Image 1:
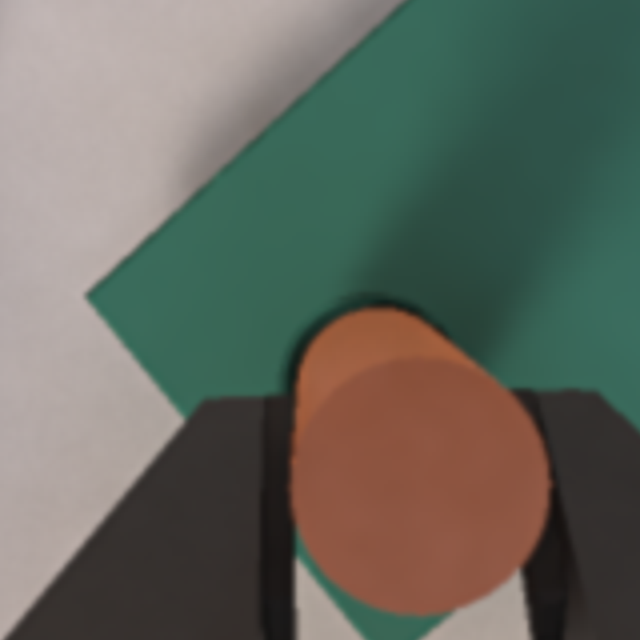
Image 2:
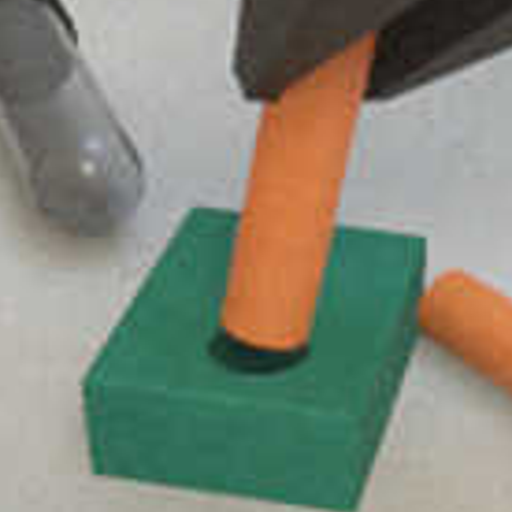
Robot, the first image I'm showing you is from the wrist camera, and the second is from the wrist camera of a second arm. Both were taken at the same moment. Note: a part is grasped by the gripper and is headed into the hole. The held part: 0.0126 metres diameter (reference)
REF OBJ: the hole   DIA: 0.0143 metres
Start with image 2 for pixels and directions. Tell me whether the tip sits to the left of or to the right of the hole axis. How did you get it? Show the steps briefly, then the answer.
Tip at x=264, y=327, hole at x=258, y=345
Gap along the axis ≈ 2.6 mm
Pushed straight in, it lands at x=265, y=342
Its miss has a component of 7.1 px to the right
Scale that way ≈ 6.98 px/mm
Offset = 7.1 / 6.98 = 1.0 mm
So: right
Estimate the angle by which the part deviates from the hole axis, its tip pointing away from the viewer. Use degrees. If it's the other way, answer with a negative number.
-7
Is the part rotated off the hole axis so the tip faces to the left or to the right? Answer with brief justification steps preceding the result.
Tip at x=264, y=327
30 mm back along its center line: x=307, y=123
If it were straight, that would be at x=258, y=129
The difference has a component of 49.1 px to the right
At about 7.64 px/mm, that's 49.1 / 7.64 = 6.4 mm
Its rear end leans asin(6.4 / 30) = 12° that way, so its tip points to the left
So: left
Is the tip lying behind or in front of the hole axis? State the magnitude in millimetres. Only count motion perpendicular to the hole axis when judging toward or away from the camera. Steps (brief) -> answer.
Image 2: tip at x=264, y=327, hole at x=258, y=345
Image 1: tip at x=378, y=389, hole at x=370, y=387
Let g be the gap along the axis, d the offset away from image 2's camera, and s the offset to the right in image 2
s ≈ 1.0 mm
In image 2 it looks 2.6 mm out along the axis: 0.84 g + 0.54 d = 2.6
In image 1 it looks -0.6 mm out along the axis: 0.22 g - 0.74 d - 0.63 s = -0.6
Solving: g = 2.6 mm, d = 0.7 mm
So: 0.7 mm behind
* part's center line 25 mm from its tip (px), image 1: x=392, y=421
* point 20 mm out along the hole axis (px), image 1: x=309, y=405
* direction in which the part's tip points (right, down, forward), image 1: [-0.01, 0.00, 1.00]
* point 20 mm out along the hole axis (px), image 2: x=254, y=219
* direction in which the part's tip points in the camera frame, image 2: [-0.25, 0.81, 0.54]
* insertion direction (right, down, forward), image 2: [-0.05, 0.74, 0.67]
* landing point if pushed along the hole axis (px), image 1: x=385, y=387
